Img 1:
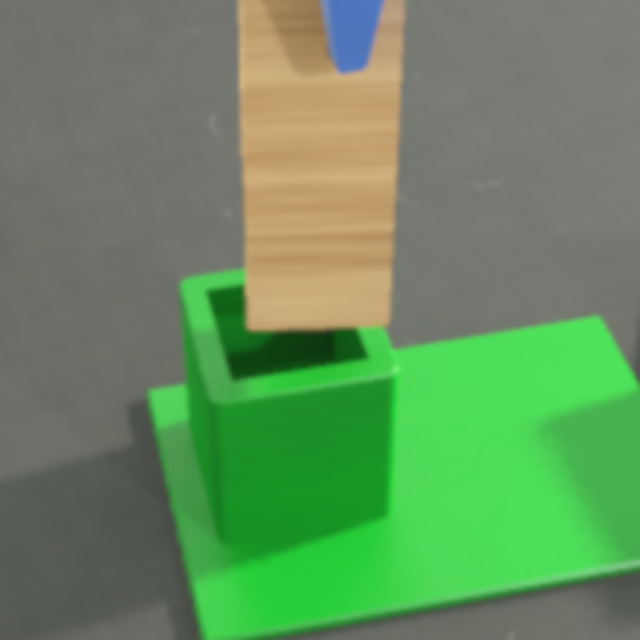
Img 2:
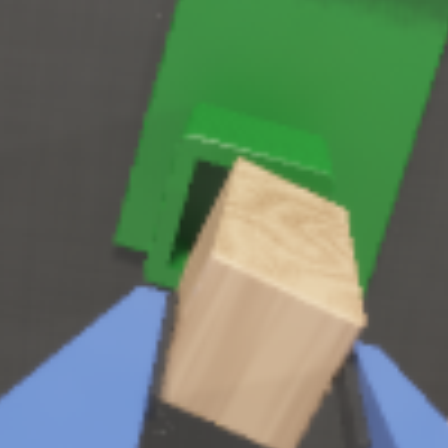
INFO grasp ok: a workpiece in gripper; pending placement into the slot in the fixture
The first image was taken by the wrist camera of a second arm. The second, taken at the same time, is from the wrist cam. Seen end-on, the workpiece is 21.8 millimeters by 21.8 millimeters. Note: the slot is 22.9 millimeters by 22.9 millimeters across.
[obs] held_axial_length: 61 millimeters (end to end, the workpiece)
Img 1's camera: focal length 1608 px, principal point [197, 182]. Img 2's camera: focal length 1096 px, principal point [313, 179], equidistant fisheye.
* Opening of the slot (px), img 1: [285, 323]
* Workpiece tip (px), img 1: [313, 285]
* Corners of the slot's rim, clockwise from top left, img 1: [205, 289], [334, 269], [369, 359], [231, 381]
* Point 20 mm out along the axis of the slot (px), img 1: [283, 231]
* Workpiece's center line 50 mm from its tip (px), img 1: [317, 16]
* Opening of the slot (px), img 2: [237, 229]
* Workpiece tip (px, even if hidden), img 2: [265, 234]
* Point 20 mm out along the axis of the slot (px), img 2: [234, 261]
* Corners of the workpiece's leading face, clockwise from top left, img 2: [239, 161], [341, 210], [291, 306], [191, 258]
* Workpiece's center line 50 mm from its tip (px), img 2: [256, 329]
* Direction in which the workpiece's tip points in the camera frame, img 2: [-0.01, -0.22, 0.98]
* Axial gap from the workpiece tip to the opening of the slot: 11.7 mm
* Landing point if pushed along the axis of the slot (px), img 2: [266, 217]
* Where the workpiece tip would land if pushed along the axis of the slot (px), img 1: [314, 338]

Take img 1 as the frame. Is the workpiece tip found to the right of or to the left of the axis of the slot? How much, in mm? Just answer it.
Right, 4.8 mm

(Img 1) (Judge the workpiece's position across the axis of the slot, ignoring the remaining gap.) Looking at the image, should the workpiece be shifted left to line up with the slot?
Yes

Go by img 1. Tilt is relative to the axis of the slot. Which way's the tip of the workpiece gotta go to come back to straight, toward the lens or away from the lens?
Away

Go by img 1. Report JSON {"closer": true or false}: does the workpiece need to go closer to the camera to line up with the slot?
{"closer": false}

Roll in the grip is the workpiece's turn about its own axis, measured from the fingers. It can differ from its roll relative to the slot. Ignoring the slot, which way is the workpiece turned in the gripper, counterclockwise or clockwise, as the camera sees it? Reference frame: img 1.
It's turned clockwise in the gripper.

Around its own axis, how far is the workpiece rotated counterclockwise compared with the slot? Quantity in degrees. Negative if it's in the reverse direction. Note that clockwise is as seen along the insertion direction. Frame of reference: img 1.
-10.2

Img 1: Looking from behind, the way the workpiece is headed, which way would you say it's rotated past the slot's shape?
Clockwise.
